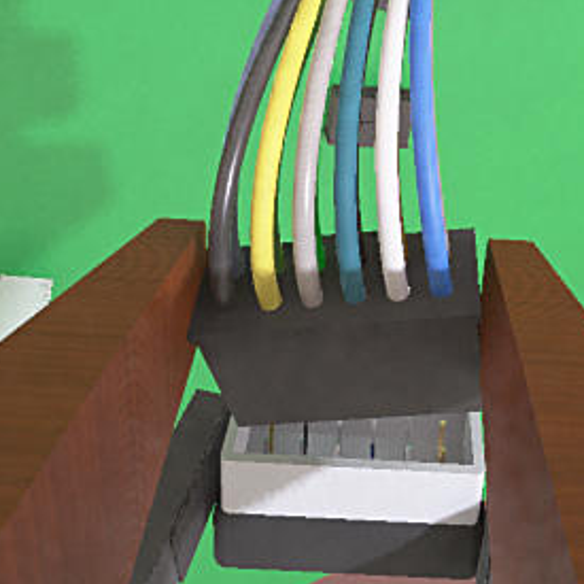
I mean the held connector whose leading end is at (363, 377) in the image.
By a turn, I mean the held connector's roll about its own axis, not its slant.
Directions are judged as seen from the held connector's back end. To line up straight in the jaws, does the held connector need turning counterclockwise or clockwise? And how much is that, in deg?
clockwise, 1.6°
